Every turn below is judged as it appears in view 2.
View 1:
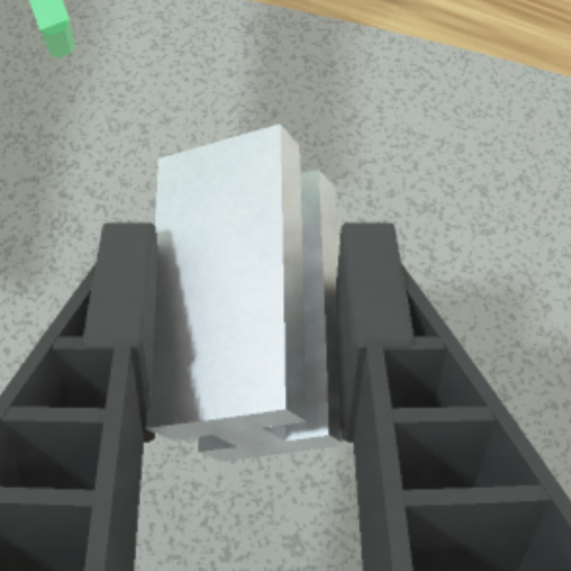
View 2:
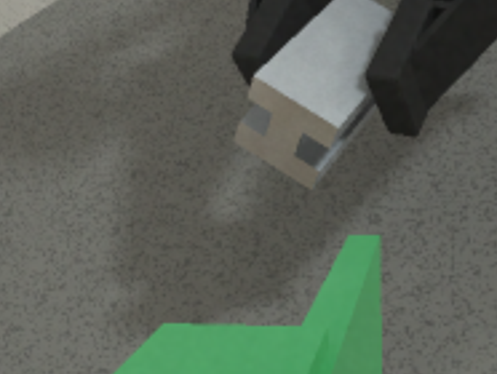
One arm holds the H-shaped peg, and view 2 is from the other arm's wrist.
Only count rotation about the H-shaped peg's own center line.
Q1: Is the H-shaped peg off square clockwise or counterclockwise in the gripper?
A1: clockwise
